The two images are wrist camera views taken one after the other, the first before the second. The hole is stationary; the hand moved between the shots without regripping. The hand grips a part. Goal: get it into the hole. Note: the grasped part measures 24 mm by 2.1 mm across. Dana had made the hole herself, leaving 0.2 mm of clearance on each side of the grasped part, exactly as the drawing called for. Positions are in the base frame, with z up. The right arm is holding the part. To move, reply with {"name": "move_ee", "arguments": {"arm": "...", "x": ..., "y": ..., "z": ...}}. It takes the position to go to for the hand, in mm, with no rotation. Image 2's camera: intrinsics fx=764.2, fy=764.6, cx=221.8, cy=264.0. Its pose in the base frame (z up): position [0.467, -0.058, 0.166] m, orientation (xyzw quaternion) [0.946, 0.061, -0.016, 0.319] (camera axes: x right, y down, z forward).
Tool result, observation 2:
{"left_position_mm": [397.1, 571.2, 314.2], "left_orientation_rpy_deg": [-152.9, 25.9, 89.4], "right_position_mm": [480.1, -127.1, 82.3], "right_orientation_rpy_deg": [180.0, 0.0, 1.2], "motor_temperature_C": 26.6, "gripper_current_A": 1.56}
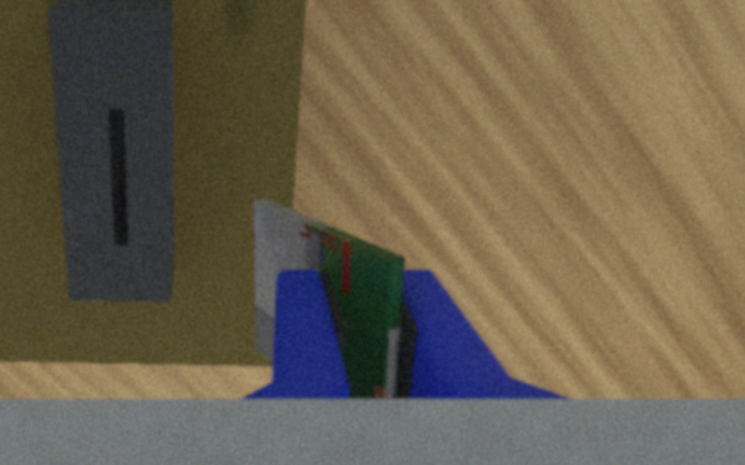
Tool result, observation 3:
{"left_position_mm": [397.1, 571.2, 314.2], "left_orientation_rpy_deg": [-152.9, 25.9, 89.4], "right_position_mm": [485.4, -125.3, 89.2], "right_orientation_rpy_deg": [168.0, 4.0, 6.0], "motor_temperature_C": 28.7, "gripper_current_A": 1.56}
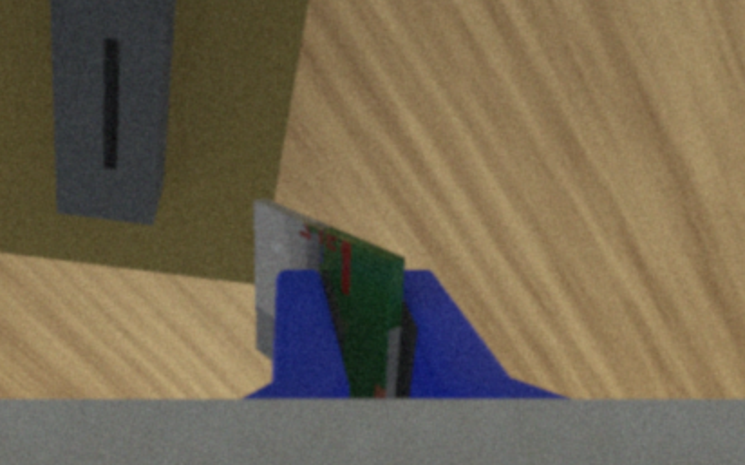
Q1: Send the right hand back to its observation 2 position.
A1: {"name": "move_ee", "arguments": {"arm": "right", "x": 480.1, "y": -127.1, "z": 82.3}}
